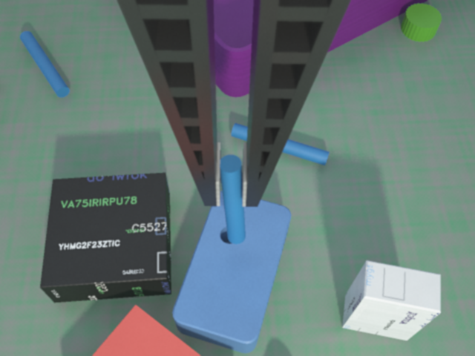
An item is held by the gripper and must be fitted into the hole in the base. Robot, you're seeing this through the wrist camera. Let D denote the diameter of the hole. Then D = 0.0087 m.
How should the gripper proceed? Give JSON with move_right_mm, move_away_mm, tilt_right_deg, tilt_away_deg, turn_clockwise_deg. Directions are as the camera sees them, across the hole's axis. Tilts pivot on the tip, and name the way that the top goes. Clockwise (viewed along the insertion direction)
{"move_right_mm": -3.1, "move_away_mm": 6.4, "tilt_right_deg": 3, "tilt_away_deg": -3, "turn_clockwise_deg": 0}
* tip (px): (236, 236)
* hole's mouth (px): (229, 234)
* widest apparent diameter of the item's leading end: 18 px
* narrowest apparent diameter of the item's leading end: 16 px
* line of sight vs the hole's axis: 24°
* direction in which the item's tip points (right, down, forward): [0.04, 0.56, 0.83]
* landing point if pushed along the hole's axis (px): (236, 248)
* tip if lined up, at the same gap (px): (229, 222)
